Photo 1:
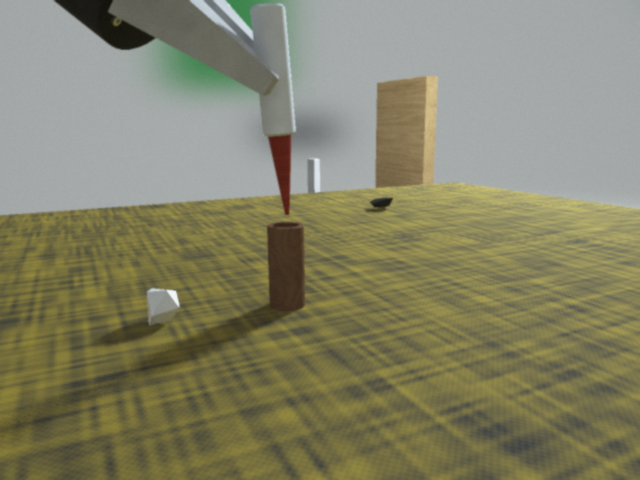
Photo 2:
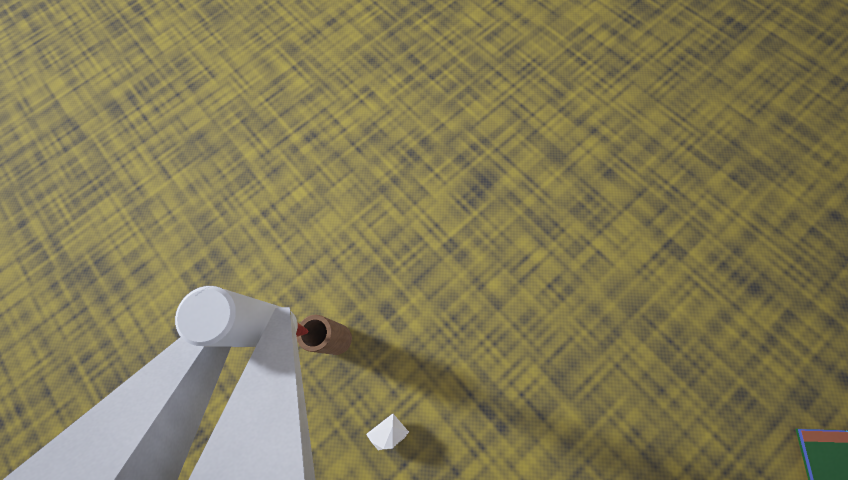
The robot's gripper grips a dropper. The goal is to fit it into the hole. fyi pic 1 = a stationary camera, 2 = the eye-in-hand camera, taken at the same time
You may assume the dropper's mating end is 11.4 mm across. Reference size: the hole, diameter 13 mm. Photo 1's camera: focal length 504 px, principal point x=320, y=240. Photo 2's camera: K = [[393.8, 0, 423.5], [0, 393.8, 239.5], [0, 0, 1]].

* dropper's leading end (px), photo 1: x=287, y=214
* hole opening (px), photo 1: x=285, y=224
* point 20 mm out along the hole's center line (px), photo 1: x=284, y=183
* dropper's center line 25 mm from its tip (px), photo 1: x=282, y=163
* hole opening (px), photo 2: x=313, y=332
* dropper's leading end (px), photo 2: x=305, y=331
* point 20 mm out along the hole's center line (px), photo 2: x=298, y=328
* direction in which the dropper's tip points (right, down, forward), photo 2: [-0.01, 0.27, 0.96]
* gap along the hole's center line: 5 mm
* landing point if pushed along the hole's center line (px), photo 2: x=309, y=332
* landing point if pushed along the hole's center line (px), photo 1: x=287, y=224

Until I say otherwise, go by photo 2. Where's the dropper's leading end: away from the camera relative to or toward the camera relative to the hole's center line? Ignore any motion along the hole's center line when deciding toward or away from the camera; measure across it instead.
away

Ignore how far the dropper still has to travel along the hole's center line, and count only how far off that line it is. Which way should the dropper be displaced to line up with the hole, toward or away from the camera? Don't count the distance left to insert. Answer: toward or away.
toward

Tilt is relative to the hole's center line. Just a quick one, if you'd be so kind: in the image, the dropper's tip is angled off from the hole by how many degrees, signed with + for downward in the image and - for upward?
-2°

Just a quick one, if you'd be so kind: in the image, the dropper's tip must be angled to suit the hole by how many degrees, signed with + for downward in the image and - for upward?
+2°

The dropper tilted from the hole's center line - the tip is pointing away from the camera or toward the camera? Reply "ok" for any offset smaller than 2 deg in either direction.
away

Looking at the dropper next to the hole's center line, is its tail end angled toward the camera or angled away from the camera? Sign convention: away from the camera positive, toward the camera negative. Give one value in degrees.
-5
